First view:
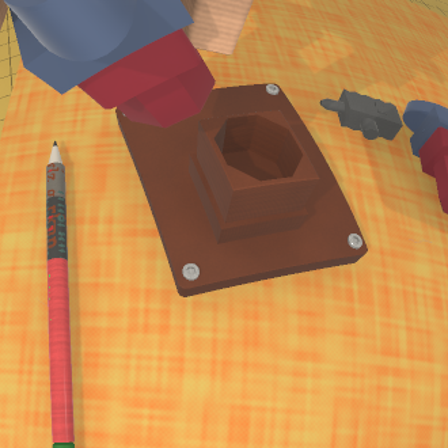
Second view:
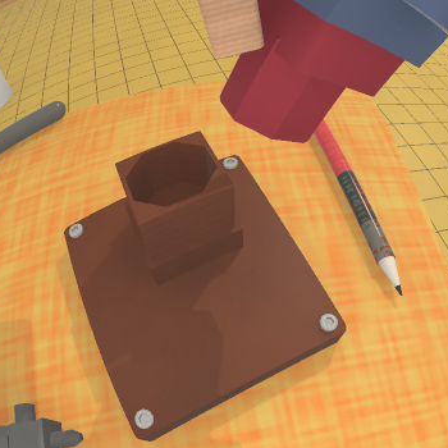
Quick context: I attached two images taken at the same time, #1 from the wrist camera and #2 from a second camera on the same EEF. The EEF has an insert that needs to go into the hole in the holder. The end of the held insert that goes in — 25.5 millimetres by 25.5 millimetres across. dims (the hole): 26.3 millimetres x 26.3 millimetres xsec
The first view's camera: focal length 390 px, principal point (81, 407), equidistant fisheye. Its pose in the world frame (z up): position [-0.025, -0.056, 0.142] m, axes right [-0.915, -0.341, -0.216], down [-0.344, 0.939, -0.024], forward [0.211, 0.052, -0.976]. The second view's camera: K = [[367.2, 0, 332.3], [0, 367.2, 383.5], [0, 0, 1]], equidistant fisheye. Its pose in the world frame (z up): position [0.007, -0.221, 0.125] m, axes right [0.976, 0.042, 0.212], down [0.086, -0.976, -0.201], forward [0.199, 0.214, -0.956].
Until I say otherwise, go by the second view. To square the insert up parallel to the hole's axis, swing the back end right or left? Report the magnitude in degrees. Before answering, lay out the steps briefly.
Leading end at (267, 115)
30 mm back along its center line: (328, 21)
If it were straight, that would be at (281, 15)
The difference has a component of 51.9 px right
At about 4.59 px/mm, that's 51.9 / 4.59 = 11.3 mm
Its back end leans asin(11.3 / 30) = 22° that way, so its leading end points left
Answer: 22 deg left
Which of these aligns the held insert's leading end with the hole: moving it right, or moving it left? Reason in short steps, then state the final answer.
Leading end at (267, 115), hole at (170, 171)
Gap along the axis ≈ 19.4 mm
Pushed straight in, it lands at (262, 164)
Its miss has a component of 92.9 px right
Scale that way ≈ 3.37 px/mm
Offset = 92.9 / 3.37 = 27.6 mm
Answer: Left
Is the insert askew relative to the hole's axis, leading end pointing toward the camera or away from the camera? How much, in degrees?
9 deg toward
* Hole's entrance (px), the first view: (259, 145)
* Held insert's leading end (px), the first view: (168, 90)
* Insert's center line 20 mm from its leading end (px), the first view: (131, 46)
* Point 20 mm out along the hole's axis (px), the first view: (271, 102)
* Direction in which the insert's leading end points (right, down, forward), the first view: [0.58, -0.08, 0.81]
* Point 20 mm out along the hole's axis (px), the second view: (160, 121)
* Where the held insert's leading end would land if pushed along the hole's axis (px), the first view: (170, 134)
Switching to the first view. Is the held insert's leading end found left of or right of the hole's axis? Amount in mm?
27.6 mm left
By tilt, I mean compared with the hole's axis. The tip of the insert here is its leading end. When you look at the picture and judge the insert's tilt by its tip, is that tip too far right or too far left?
The tip is too far right.
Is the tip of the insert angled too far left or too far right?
Too far right
